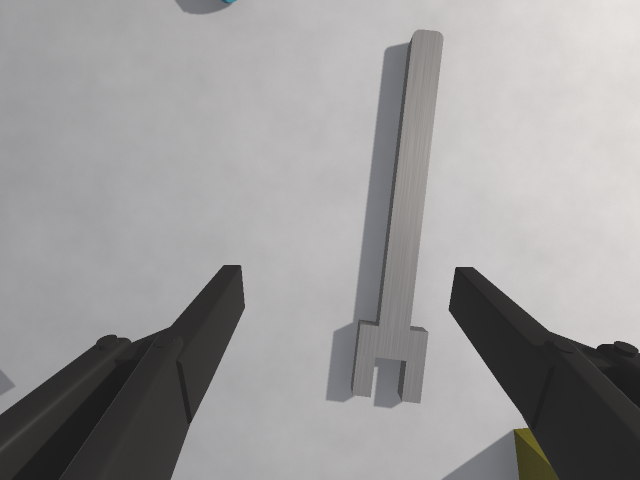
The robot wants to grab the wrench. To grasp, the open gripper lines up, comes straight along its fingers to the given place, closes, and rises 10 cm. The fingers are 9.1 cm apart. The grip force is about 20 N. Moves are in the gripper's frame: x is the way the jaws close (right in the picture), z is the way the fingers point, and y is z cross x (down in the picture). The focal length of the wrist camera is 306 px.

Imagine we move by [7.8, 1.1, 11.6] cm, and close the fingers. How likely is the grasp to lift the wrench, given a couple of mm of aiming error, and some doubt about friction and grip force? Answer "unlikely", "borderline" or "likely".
likely

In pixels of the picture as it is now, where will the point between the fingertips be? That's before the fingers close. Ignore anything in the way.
[434, 231]

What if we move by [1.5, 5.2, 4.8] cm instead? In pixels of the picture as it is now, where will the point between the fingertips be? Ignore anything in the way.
[362, 323]

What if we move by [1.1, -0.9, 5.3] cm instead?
[360, 231]

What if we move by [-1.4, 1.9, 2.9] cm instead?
[316, 293]

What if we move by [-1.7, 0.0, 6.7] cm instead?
[313, 237]
